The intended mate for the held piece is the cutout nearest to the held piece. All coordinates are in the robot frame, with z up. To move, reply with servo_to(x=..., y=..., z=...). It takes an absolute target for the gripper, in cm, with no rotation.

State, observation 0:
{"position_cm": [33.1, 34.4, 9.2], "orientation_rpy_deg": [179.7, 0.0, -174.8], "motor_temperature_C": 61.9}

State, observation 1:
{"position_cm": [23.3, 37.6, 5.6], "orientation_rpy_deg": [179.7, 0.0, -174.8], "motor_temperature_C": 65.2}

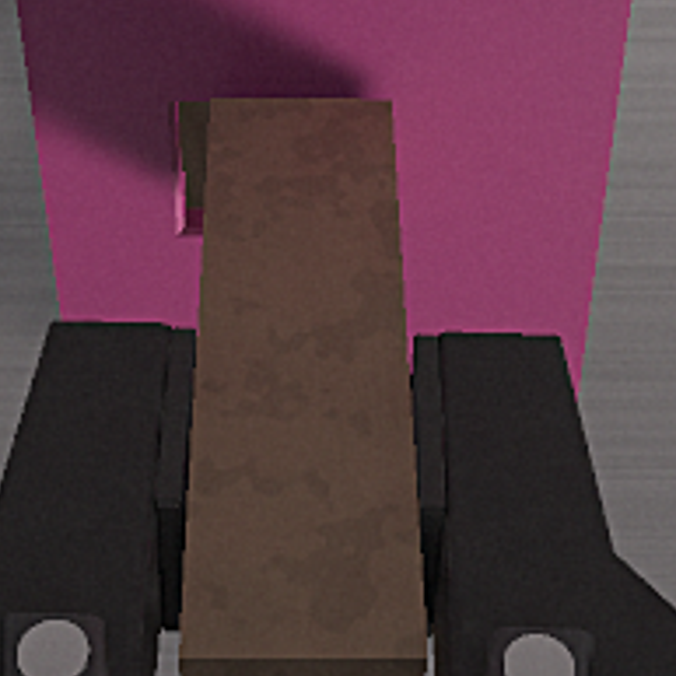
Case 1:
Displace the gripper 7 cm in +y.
servo_to(x=23.3, y=44.6, z=5.6)
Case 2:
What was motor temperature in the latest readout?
65.2 C
